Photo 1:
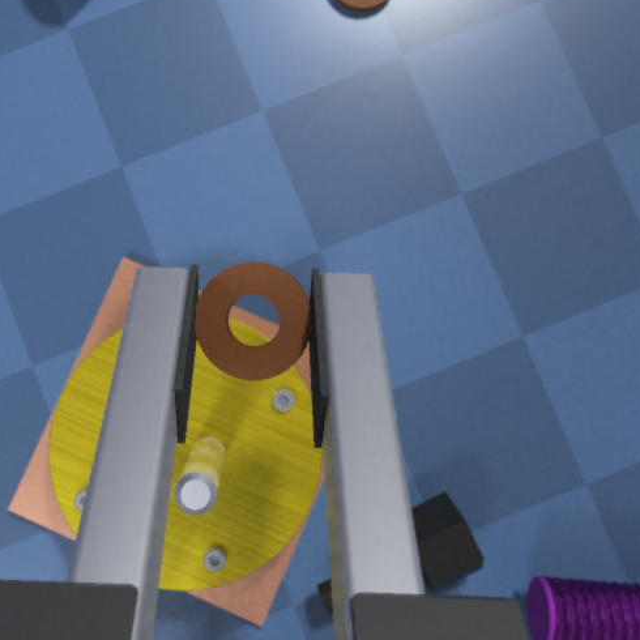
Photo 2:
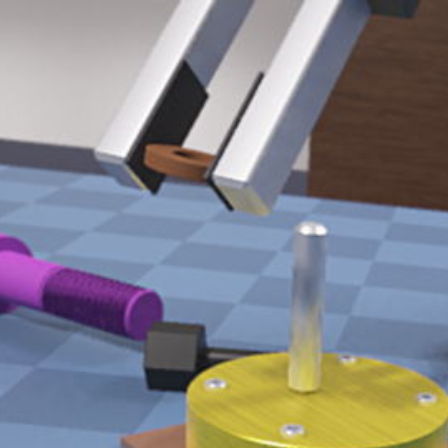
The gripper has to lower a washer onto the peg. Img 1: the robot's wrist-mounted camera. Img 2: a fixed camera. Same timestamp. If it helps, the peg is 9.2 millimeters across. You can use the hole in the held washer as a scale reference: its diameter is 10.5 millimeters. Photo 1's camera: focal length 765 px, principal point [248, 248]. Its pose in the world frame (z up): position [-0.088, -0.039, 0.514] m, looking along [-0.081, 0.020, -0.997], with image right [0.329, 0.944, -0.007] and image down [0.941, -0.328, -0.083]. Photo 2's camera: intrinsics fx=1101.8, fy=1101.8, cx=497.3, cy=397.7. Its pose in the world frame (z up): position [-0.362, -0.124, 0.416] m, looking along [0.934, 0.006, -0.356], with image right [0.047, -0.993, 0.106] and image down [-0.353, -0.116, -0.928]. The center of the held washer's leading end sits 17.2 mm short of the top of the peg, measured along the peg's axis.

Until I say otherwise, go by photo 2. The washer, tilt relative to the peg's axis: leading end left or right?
Left

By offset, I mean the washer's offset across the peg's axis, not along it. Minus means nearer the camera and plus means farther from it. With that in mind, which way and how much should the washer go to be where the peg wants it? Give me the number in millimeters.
+24.8 mm

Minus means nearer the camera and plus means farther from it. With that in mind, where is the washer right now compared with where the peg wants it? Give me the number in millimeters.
-24.8 mm
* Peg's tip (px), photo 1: [195, 494]
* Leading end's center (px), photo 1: [254, 319]
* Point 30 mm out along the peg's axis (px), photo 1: [182, 534]
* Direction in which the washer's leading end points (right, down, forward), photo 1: [0.12, -0.01, 0.99]
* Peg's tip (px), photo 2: [311, 225]
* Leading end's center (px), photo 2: [191, 172]
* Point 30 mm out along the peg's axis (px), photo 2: [316, 117]
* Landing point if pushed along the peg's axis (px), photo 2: [190, 239]
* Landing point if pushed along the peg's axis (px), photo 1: [254, 318]

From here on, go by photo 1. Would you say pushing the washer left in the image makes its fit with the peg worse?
No

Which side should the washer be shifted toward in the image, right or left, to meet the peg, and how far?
Left, 12.9 mm
